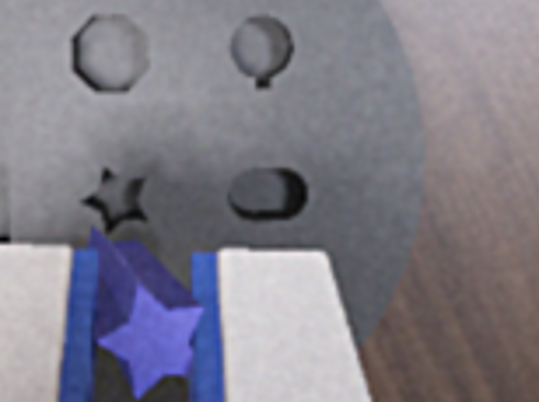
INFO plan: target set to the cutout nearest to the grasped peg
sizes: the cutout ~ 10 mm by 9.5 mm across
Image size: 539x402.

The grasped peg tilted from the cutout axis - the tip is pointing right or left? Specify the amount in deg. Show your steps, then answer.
Tip at (104, 263)
50 mm back along its center line: (153, 338)
If it were straight, that would be at (60, 369)
The difference has a component of 92.2 px right
At about 12.01 px/mm, that's 92.2 / 12.01 = 7.7 mm
Its rear end leans asin(7.7 / 50) = 9° that way, so its tip points left
So: 9° left
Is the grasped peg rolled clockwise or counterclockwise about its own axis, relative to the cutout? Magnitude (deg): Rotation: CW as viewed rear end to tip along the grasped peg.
4° clockwise
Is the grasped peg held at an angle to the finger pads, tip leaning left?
Yes
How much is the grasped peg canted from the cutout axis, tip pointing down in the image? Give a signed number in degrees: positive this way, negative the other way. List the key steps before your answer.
Tip at (104, 263)
50 mm back along its center line: (153, 338)
If it were straight, that would be at (60, 369)
The difference has a component of 30.0 px up in the image
At about 11.99 px/mm, that's 30.0 / 11.99 = 2.5 mm
Its rear end leans asin(2.5 / 50) = 3° that way, so its tip points down in the image
So: 3
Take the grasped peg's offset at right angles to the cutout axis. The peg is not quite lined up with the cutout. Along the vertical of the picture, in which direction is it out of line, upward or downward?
Downward
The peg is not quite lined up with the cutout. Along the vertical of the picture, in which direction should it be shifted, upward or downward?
Upward
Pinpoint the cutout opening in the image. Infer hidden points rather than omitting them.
(116, 200)
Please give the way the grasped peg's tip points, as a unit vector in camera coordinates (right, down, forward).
[-0.12, 0.04, 0.99]
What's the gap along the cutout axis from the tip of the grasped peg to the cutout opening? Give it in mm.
Hard to tell when looking along the axis: roughly 22 to 43 mm. A look from the side would settle it.
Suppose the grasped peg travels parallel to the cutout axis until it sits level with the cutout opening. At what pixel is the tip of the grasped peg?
(119, 225)
